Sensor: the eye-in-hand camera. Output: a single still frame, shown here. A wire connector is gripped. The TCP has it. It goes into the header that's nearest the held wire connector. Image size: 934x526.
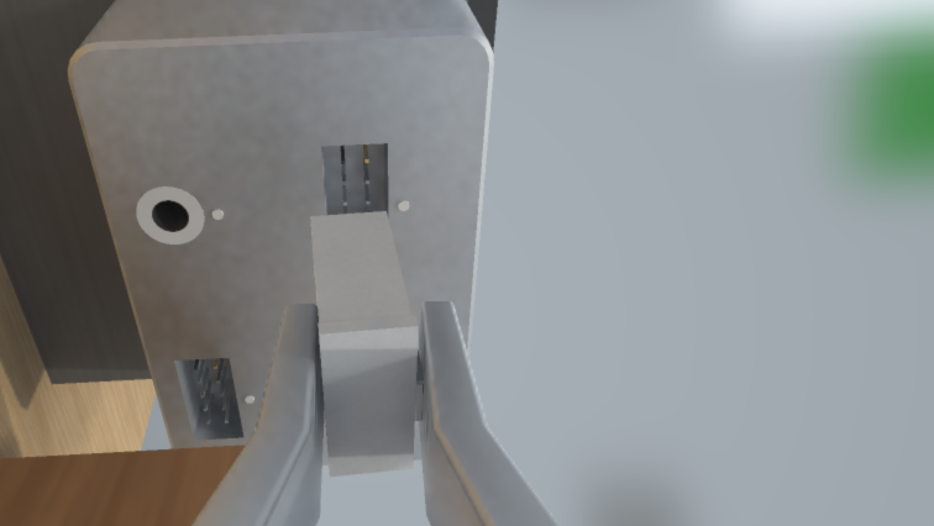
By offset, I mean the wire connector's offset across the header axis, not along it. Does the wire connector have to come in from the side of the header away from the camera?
No
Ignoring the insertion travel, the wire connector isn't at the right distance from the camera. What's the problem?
It's too close to the camera.
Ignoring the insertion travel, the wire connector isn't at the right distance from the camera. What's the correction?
Move it farther from the camera.
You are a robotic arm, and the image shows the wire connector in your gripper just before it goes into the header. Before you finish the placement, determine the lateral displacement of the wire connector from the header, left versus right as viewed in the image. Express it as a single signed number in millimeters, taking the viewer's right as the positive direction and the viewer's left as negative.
-2 mm
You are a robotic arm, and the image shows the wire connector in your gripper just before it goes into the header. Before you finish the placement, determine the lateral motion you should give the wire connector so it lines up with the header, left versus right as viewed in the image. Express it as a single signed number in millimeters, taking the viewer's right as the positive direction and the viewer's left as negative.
+2 mm
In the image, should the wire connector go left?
No
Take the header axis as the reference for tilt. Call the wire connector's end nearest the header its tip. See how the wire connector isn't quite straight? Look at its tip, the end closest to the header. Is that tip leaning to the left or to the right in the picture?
Left
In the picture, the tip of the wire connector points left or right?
left
